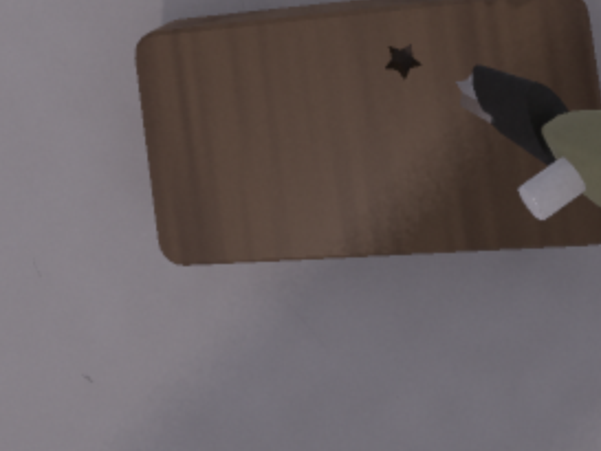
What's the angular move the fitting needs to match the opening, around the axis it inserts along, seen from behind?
21 degrees clockwise
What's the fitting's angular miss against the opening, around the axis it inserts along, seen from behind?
21 degrees counterclockwise
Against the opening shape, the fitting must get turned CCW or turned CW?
CW
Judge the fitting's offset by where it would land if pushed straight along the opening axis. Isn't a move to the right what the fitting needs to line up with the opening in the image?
No
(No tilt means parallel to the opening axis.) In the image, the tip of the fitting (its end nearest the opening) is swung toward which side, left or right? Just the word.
left
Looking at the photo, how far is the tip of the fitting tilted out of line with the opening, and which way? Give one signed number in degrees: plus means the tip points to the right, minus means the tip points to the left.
-27°
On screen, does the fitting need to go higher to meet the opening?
No
